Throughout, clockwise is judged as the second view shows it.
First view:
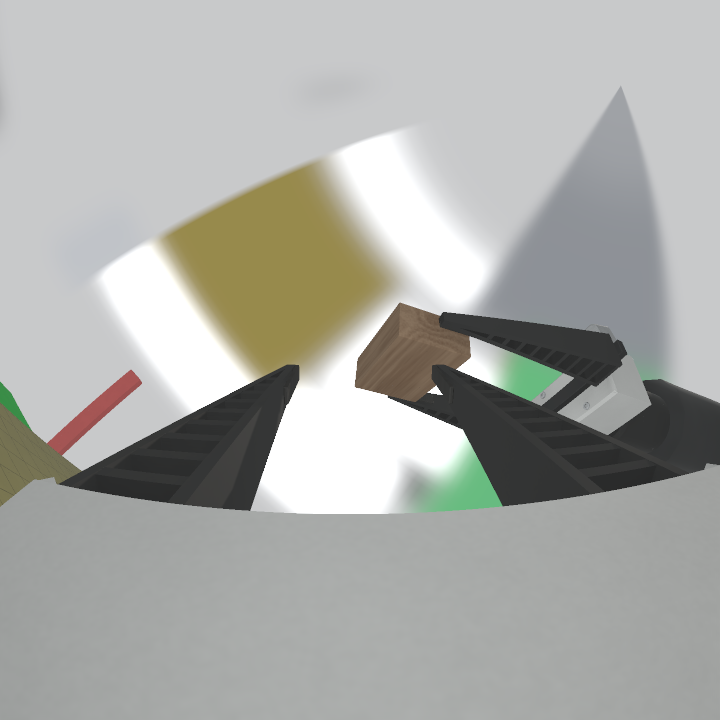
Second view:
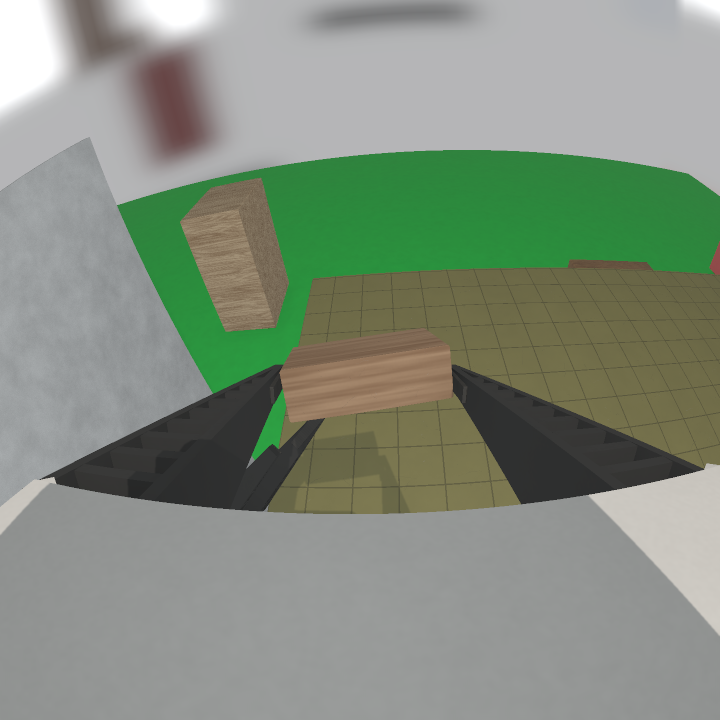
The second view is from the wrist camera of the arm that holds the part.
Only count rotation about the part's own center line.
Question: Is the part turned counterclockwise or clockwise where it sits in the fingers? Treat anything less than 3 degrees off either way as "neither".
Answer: Counterclockwise
